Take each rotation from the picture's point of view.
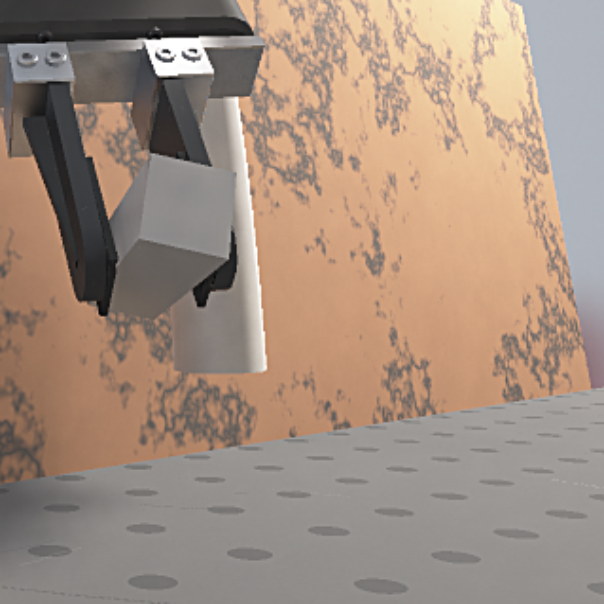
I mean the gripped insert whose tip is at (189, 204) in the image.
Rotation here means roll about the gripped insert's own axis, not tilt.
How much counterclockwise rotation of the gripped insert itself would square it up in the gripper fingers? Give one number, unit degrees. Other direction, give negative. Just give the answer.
17

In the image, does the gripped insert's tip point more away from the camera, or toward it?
Toward
